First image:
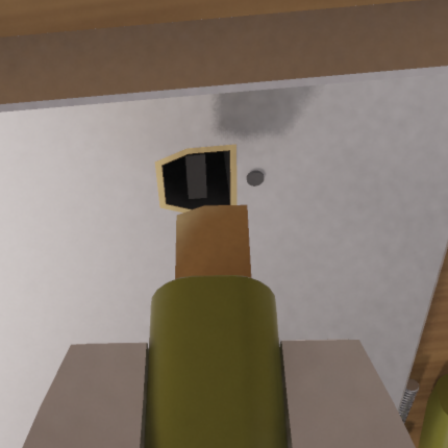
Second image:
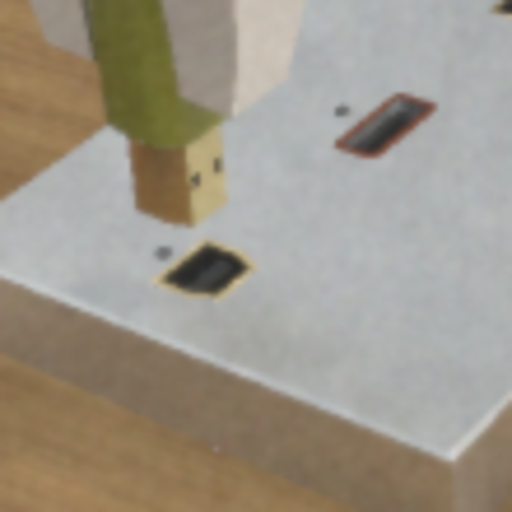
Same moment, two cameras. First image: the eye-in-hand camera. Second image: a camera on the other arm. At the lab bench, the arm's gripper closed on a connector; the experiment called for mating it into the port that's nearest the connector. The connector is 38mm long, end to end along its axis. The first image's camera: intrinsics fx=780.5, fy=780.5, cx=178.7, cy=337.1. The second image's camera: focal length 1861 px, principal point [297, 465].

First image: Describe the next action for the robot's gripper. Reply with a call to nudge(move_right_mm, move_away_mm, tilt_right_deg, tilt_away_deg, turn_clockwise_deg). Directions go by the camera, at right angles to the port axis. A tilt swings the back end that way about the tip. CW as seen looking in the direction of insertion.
nudge(-1.0, 0.8, 4, 0, -1)
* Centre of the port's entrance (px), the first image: [197, 182]
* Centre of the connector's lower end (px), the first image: [212, 232]
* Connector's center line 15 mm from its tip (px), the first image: [213, 344]
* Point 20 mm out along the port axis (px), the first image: [210, 316]
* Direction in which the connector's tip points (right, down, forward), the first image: [0.01, -0.79, 0.61]
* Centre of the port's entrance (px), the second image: [208, 271]
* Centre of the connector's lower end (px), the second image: [185, 205]
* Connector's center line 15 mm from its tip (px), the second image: [172, 86]
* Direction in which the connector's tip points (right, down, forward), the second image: [0.05, 0.72, 0.69]
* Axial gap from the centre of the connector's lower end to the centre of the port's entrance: 9.1 mm
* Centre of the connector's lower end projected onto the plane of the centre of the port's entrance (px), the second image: [197, 272]
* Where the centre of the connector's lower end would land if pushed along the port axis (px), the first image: [205, 175]
